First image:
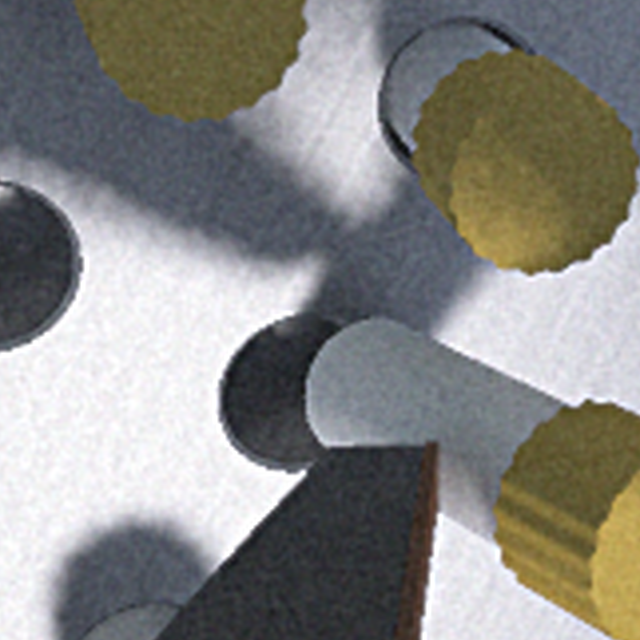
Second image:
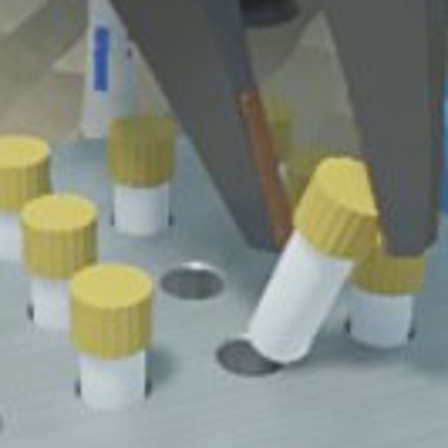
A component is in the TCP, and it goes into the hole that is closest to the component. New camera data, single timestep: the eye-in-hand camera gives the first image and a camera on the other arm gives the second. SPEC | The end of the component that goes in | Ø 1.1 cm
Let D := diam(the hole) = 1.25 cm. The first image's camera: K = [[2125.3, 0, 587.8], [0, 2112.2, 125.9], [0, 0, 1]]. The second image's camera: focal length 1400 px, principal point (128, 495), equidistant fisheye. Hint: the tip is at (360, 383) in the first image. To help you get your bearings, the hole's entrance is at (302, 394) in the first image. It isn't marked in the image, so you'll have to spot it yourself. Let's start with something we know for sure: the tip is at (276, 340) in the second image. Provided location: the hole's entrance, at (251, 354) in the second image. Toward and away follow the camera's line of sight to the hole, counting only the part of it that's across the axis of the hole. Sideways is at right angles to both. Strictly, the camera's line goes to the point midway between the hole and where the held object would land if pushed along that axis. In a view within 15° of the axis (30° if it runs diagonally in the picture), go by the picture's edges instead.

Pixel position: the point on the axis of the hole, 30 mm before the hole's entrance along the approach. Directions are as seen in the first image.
(395, 571)
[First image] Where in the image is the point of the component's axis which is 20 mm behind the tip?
(515, 465)
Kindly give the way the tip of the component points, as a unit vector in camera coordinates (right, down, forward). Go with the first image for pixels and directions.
[-0.62, -0.20, 0.76]
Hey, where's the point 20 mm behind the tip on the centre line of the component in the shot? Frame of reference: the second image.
(317, 260)
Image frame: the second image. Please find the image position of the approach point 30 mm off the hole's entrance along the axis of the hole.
(258, 208)
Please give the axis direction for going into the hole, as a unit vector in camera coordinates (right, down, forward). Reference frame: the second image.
[0.01, 0.76, 0.65]
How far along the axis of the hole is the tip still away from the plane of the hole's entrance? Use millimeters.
3.6 mm
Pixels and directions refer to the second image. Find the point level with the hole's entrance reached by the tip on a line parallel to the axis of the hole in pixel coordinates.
(274, 357)
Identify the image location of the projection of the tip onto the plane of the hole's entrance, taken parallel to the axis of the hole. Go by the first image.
(349, 365)
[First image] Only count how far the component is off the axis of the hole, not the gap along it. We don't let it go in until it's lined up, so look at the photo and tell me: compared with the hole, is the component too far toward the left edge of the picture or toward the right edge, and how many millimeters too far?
Toward the right edge, 4.3 mm
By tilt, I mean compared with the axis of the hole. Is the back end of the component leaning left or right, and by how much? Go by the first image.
Right, 19°
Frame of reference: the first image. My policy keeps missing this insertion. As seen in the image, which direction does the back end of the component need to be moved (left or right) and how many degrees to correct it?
Left, 19 degrees
